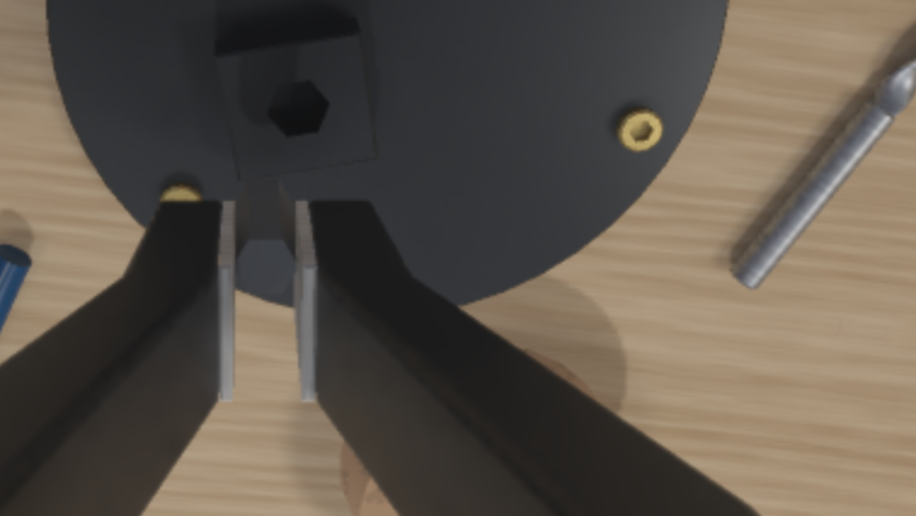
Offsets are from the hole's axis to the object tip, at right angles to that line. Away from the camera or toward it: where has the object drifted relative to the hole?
Away from it
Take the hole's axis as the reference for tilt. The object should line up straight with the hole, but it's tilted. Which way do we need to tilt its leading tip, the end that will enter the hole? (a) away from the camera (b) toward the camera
b
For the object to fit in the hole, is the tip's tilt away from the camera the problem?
Yes
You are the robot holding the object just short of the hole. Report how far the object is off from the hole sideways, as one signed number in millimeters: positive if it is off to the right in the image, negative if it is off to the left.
-6 mm
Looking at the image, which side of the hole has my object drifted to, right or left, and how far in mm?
Left, 6 mm
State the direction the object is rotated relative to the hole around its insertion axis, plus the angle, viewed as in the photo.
clockwise, 9.5°
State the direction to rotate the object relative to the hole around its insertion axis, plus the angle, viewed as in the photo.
counterclockwise, 9.5°
